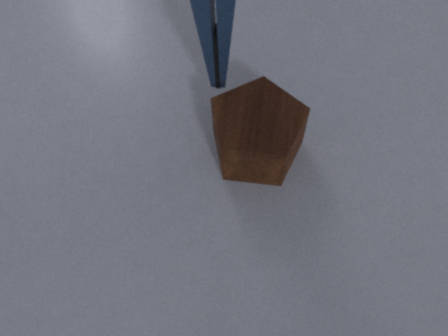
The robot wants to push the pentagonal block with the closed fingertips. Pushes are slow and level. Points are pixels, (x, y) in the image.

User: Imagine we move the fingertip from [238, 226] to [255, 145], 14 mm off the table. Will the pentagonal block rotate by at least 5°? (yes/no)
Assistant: no
